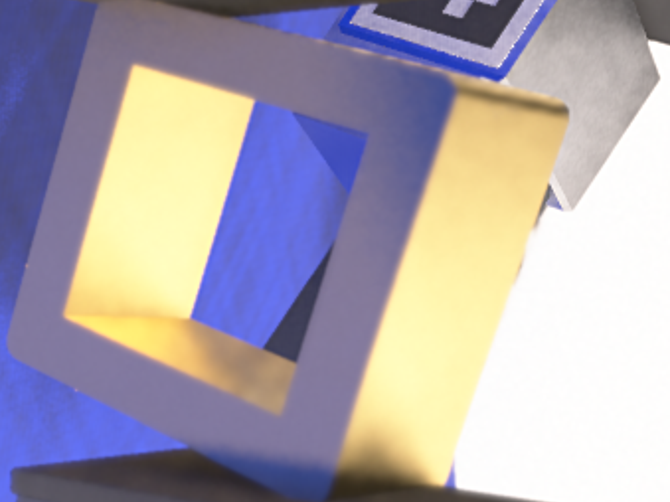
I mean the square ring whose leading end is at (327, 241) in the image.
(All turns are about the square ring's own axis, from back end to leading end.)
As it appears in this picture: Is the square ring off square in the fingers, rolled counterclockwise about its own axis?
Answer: no
